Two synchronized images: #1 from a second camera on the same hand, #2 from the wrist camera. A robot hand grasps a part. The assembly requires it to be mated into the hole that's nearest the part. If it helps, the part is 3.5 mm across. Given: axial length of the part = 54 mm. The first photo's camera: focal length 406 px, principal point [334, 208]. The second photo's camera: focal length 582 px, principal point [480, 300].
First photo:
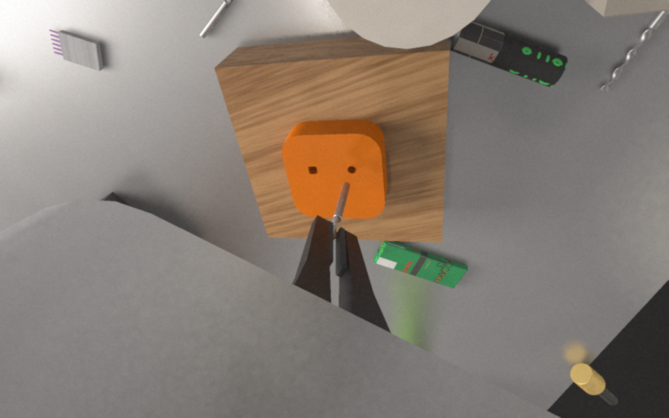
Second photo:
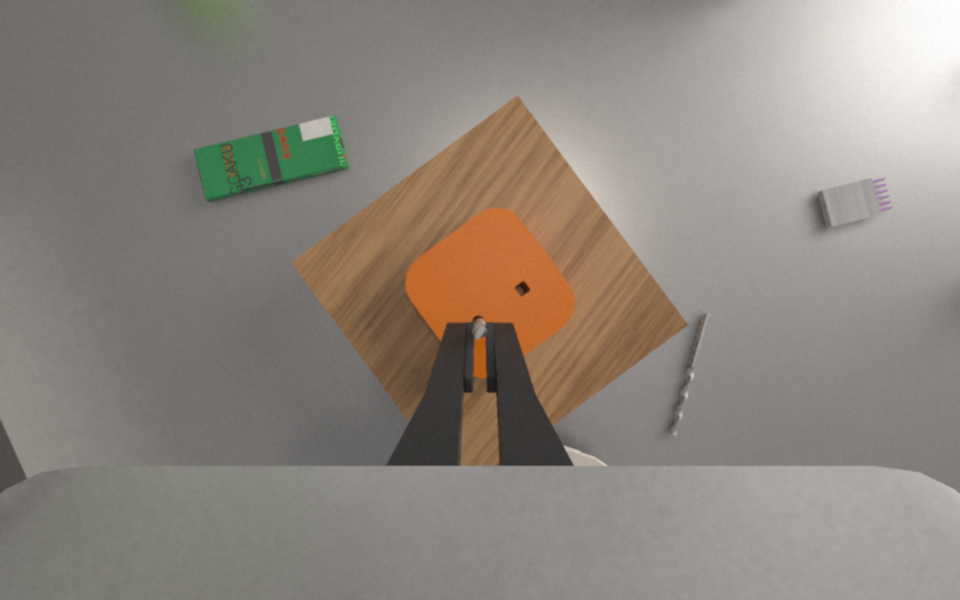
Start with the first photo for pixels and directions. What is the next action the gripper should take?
It's lined up and straight, so slide it straight in.
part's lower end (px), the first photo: [346, 184]
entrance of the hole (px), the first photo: [351, 169]
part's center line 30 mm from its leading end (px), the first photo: [334, 227]
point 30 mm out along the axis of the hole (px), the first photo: [341, 208]
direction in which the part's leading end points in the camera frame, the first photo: [0.18, -0.62, 0.76]
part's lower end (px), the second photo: [479, 323]
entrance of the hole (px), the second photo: [478, 321]
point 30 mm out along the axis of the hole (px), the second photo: [477, 324]
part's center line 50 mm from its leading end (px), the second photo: [479, 331]
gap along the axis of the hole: 13.3 mm
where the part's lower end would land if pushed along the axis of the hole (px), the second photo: [479, 322]
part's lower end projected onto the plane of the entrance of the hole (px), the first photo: [351, 168]
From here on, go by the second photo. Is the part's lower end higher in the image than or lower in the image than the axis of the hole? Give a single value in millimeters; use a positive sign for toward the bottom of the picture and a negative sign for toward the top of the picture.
0.3
